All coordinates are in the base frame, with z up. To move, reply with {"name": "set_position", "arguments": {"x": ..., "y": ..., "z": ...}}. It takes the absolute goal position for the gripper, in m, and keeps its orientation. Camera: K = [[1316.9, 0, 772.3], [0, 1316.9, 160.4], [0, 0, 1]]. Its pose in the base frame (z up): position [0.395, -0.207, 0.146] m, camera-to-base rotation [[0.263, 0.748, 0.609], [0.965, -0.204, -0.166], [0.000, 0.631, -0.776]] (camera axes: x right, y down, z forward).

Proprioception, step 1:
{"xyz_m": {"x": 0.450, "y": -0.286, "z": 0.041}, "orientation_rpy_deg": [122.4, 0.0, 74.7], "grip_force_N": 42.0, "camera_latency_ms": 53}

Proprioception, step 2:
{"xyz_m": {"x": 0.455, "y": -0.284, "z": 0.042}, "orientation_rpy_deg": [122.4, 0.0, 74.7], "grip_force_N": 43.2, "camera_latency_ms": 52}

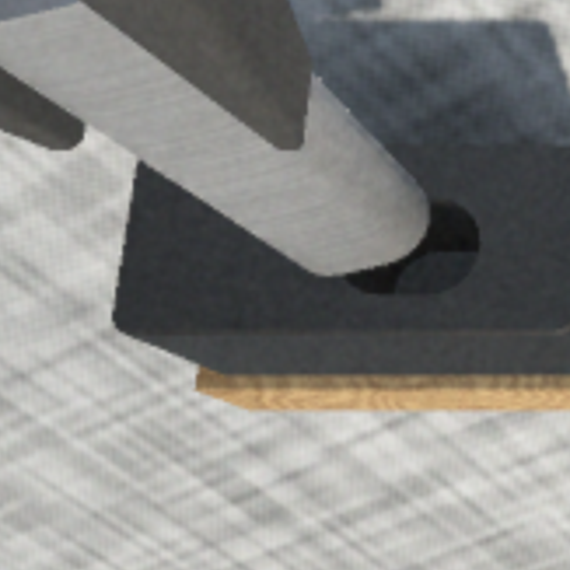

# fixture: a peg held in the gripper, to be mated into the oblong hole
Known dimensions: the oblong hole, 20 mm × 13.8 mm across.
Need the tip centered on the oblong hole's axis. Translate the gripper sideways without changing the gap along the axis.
{"name": "set_position", "arguments": {"x": 0.458, "y": -0.279, "z": 0.044}}
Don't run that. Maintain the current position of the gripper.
{"name": "set_position", "arguments": {"x": 0.455, "y": -0.284, "z": 0.042}}
